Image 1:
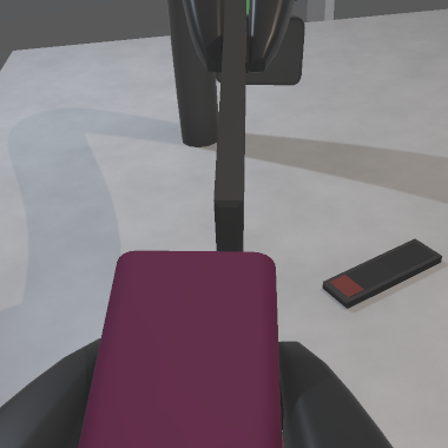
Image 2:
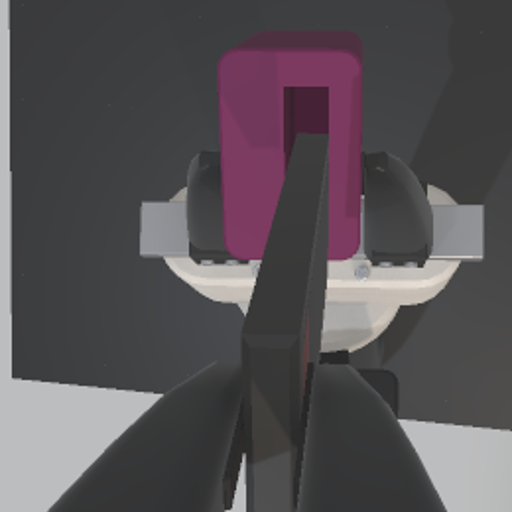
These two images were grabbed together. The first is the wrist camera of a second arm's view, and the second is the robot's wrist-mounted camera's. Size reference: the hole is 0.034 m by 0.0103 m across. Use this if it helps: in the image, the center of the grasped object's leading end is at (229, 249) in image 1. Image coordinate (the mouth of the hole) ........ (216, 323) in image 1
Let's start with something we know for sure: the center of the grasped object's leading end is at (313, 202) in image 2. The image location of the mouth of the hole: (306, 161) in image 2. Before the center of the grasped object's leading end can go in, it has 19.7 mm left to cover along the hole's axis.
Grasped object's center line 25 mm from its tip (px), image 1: (231, 180)
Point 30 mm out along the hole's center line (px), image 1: (220, 235)
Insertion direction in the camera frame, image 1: [-0.03, 0.78, -0.63]
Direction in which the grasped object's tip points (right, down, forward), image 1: [-0.03, 0.82, -0.57]
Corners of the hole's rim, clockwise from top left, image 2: (283, 86), (328, 86), (328, 232), (285, 232)
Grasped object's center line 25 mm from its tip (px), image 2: (306, 241)
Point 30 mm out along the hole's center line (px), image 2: (297, 190)
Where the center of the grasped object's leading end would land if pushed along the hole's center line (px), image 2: (317, 182)
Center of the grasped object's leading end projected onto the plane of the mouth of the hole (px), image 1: (227, 310)
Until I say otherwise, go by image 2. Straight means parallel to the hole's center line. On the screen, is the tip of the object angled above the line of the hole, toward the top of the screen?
Yes
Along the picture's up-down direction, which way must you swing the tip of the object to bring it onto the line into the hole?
Downward
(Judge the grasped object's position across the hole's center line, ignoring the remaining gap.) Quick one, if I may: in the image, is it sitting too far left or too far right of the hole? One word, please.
right
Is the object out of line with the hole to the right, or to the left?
right
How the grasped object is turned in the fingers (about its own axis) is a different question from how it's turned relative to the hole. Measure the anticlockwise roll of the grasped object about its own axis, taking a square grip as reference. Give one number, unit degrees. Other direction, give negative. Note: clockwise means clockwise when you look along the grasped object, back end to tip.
0.0
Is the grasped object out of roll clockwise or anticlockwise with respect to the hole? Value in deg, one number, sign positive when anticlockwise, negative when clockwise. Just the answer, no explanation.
-0.6
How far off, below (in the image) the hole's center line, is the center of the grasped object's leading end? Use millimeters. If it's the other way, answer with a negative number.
5.0
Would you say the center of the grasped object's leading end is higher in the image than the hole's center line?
No
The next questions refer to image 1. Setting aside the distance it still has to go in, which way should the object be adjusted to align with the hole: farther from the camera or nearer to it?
Farther
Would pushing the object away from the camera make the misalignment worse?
No
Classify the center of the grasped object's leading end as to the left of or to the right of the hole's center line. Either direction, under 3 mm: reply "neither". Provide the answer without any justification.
neither
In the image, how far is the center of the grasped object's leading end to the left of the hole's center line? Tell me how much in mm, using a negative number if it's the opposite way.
-2.4
